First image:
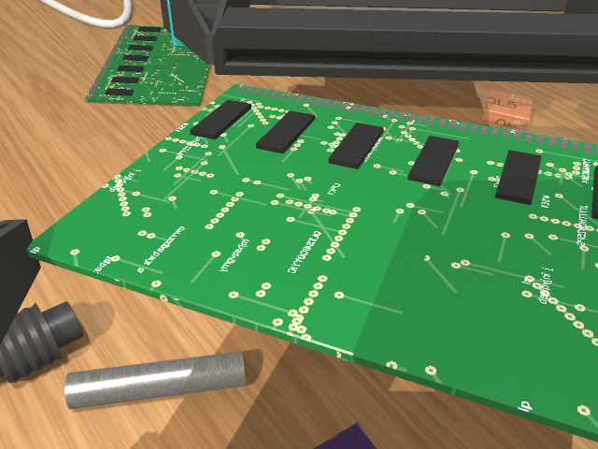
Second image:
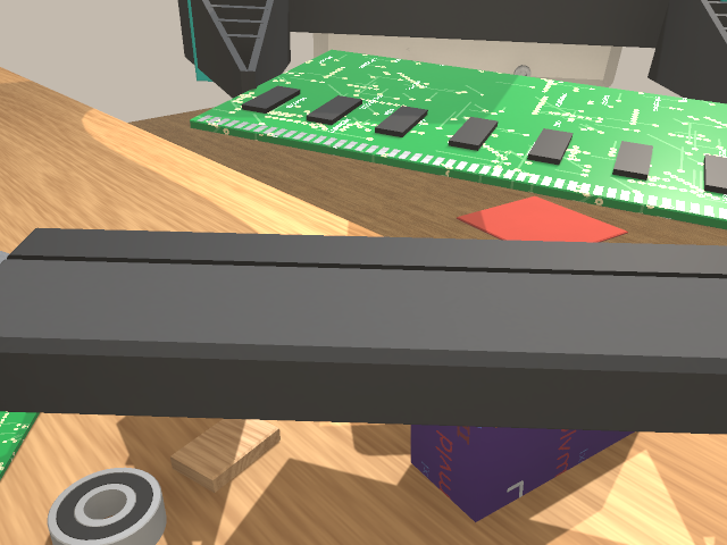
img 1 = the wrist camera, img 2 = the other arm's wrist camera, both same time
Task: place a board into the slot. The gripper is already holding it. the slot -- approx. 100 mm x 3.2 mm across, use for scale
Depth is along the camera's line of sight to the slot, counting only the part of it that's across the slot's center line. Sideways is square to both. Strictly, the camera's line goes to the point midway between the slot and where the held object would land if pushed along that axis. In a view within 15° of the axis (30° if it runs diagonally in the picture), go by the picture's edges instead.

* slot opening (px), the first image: [433, 61]
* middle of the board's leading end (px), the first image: [457, 124]
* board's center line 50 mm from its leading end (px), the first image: [381, 286]
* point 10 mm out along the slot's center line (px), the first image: [439, 78]
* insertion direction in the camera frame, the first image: [0.05, -0.61, 0.79]
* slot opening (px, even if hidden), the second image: [461, 272]
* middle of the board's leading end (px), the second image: [441, 171]
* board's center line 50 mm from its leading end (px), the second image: [508, 92]
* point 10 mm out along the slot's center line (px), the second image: [454, 235]
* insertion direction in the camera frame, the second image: [-0.03, 0.50, -0.87]
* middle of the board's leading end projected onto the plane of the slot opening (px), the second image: [458, 268]
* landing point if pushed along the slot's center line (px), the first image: [435, 59]
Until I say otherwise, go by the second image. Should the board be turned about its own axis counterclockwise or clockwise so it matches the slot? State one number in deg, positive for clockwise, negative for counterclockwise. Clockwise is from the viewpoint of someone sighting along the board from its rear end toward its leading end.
1.4
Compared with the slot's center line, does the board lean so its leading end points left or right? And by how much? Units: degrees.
left, 20.5°
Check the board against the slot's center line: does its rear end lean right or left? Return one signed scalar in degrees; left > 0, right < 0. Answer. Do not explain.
-20.5
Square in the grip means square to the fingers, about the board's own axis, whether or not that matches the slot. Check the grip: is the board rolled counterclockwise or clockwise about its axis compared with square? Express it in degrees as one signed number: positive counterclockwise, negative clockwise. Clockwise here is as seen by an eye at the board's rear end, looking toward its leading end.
-0.2
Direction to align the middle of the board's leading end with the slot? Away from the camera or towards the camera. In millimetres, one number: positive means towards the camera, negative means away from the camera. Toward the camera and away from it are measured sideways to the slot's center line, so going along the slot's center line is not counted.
-1
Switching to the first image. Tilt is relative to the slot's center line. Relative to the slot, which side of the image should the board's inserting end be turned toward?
Left
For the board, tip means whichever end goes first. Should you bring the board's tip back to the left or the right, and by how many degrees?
The left, 18.5°
